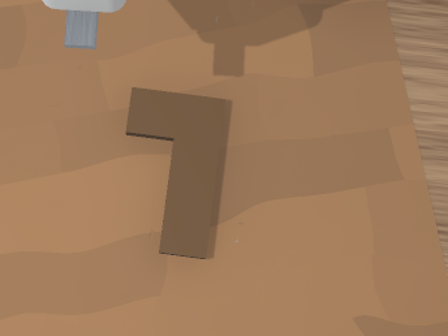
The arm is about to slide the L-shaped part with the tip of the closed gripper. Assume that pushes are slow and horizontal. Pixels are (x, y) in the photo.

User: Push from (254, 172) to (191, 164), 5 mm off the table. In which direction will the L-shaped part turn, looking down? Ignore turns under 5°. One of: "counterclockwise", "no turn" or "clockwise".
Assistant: no turn
